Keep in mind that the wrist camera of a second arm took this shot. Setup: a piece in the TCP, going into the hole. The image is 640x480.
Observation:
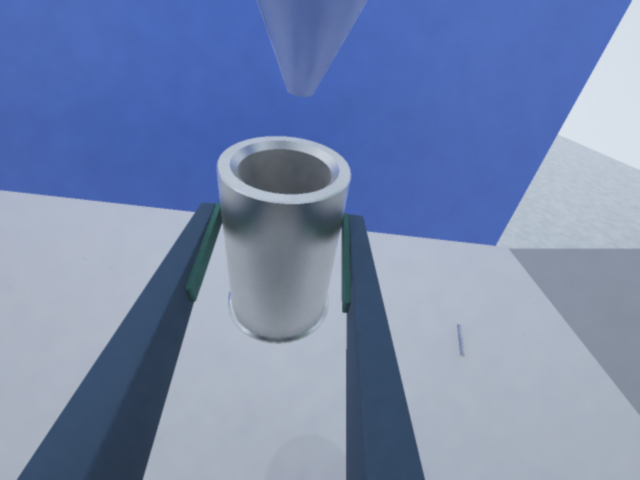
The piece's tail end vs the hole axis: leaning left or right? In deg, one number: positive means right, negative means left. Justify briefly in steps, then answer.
Tip at [300, 90]
10 mm back along its center line: [304, 46]
If it were straight, that would be at [303, 44]
The difference has a component of 1.0 px right
At about 4.41 px/mm, that's 1.0 / 4.41 = 0.2 mm
Its tail end leans asin(0.2 / 10) = 1° that way, so its tip points left
Answer: 1
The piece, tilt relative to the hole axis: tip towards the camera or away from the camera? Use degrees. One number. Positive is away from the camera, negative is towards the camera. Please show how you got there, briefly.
Tip at [300, 90]
10 mm back along its center line: [304, 46]
If it were straight, that would be at [303, 44]
The difference has a component of 1.0 px towards the camera
At about 0.9 px/mm, that's 1.0 / 0.9 = 1.1 mm
Its tail end leans asin(1.1 / 10) = 6° that way, so its tip points away from the camera
Answer: 6
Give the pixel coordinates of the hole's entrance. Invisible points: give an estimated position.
[285, 164]
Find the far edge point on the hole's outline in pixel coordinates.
[287, 143]
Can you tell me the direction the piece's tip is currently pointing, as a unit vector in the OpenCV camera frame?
[-0.14, 0.67, 0.73]
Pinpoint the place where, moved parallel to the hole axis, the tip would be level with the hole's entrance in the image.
[295, 164]
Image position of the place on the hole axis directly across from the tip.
[289, 89]
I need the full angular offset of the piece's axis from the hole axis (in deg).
6
